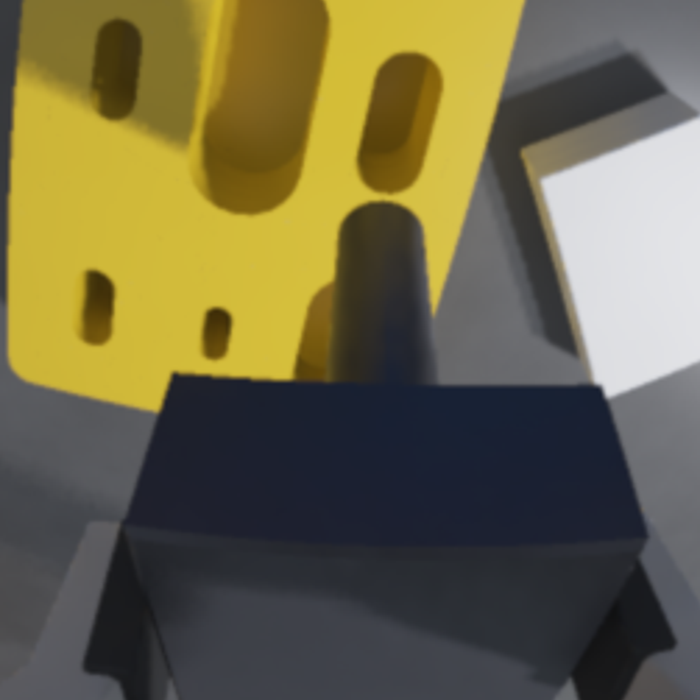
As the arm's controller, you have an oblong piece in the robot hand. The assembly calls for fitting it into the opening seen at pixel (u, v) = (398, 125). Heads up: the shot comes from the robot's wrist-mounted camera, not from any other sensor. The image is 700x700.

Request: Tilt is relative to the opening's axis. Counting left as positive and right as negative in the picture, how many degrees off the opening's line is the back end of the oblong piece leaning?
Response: 3.8°

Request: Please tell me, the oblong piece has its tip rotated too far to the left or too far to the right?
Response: Too far to the right.

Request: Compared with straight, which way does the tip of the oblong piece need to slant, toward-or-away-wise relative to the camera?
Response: Away from the camera

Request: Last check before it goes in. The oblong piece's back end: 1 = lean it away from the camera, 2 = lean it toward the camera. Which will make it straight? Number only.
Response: 2

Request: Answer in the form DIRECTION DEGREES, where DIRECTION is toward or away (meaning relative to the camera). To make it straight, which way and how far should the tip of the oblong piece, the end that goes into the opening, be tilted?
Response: away 4.7

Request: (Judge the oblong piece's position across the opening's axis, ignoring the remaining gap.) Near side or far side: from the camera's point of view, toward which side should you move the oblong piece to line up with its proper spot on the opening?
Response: Near side

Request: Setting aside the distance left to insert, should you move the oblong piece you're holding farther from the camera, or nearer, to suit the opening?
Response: Nearer

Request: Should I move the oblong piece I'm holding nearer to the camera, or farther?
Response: I should move it nearer.

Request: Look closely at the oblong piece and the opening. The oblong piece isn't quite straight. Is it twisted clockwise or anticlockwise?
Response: anticlockwise

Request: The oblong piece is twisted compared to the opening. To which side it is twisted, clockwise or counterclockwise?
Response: Counterclockwise

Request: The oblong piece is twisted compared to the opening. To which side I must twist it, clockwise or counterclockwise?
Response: Clockwise

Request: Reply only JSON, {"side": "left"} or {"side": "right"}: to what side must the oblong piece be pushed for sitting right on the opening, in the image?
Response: {"side": "right"}

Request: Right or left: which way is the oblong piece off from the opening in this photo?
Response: It's off to the left.
